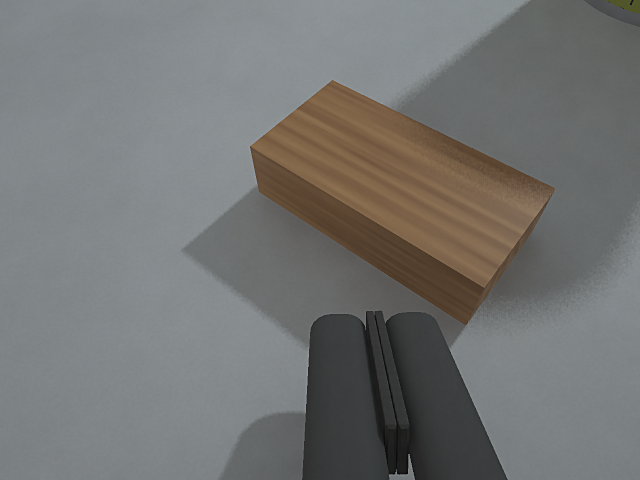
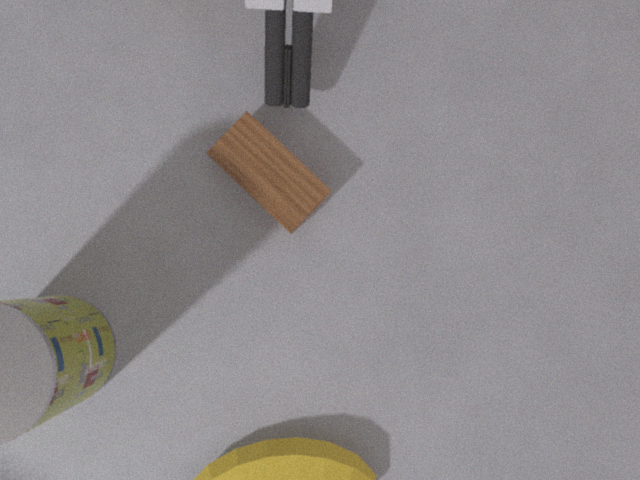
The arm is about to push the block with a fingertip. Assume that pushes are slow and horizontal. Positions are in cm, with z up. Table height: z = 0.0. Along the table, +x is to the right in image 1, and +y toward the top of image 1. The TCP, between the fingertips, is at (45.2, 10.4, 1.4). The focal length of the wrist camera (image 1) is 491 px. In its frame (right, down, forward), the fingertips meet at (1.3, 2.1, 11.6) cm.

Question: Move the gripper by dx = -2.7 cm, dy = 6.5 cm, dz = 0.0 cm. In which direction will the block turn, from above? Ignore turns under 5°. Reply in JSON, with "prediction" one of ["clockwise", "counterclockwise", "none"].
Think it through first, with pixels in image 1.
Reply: The push goes from (373, 329) to (273, 139).
In image 1, it goes mostly up.
The center of mass is at (392, 190). Projected to the push's height, it's at (393, 182).
The push's line passes left of the center of mass.
Pushing up, left of the center of mass, turns it clockwise.
Answer: {"prediction": "clockwise"}

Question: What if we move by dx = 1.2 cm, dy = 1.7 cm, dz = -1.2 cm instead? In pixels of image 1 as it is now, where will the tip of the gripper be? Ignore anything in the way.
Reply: (411, 291)

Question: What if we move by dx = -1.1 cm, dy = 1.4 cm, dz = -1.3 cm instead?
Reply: (327, 302)

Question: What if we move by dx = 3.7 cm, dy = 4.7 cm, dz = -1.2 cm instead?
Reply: (481, 203)
